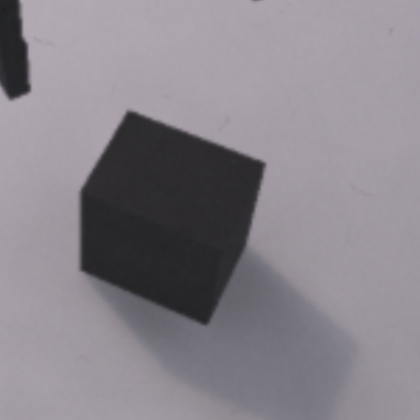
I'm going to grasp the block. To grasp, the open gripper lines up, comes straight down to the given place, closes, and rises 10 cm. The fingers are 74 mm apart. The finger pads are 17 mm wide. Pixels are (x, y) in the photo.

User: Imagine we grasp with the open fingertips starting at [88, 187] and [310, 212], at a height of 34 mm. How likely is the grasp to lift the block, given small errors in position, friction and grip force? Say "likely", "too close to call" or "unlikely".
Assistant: too close to call
